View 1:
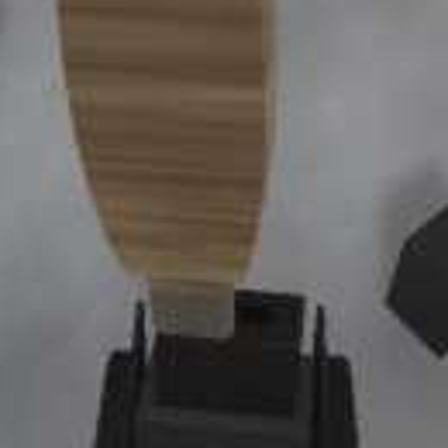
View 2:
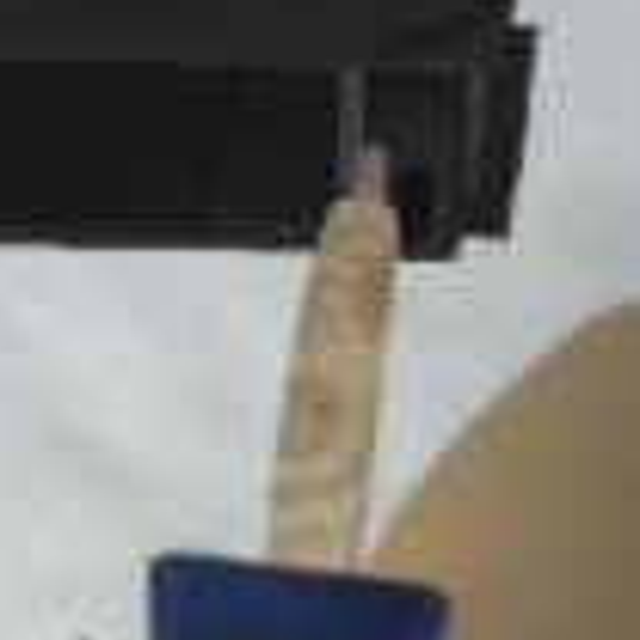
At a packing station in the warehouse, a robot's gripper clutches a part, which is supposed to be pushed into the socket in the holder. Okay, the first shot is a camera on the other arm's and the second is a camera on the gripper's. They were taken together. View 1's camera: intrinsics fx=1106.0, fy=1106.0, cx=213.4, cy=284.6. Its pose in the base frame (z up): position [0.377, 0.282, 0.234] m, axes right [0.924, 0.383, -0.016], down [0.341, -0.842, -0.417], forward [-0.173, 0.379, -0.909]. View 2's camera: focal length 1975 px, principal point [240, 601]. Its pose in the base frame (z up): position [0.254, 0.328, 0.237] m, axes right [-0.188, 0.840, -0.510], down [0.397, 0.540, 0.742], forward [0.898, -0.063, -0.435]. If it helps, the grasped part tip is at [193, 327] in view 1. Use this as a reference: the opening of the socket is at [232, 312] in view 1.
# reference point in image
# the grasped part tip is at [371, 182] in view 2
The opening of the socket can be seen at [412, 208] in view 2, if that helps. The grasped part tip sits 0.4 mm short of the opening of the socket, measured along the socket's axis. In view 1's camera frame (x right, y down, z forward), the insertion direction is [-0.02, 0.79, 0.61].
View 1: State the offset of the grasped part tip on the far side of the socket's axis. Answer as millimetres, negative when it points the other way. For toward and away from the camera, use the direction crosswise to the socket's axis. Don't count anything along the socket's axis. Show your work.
View 1: tip at [193, 327], socket at [232, 312]
View 2: tip at [371, 182], socket at [412, 208]
Let g be the gap along the axis, d the offset away from view 1's camera, and s the offset to the right in view 1
s ≈ -3.1 mm
In view 1 it looks -1.4 mm out along the axis: 0.78 g + 0.63 d + 0.01 s = -1.4
In view 2 it looks -2.8 mm across the axis (right is positive): 1.0 d + 0.07 s = -2.8
Solving: g = 0.3 mm, d = -2.6 mm
Answer: -2.6

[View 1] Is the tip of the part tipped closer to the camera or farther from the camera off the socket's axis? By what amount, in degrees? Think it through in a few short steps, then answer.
If it were straight, the part would be seen about 50° from end-on
It's seen about 45° from end-on
Its back end leans 50 - 45 = 5° closer to the camera, so its tip points farther from the camera
Answer: 5° farther

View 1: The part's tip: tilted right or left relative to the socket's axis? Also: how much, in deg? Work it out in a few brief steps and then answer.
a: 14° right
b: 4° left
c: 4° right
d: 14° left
Tip at [193, 327]
20 mm back along its center line: [176, 115]
If it were straight, that would be at [197, 101]
The difference has a component of 19.6 px left
At about 14.8 px/mm, that's 19.6 / 14.8 = 1.3 mm
Its back end leans asin(1.3 / 20) = 4° that way, so its tip points right
Answer: c
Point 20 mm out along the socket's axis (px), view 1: [242, 90]
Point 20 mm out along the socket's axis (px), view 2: [412, 434]
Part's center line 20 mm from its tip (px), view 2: [336, 398]
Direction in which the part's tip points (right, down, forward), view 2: [0.15, -0.80, 0.58]
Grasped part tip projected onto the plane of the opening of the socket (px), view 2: [371, 179]
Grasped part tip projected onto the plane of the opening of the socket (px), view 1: [193, 331]
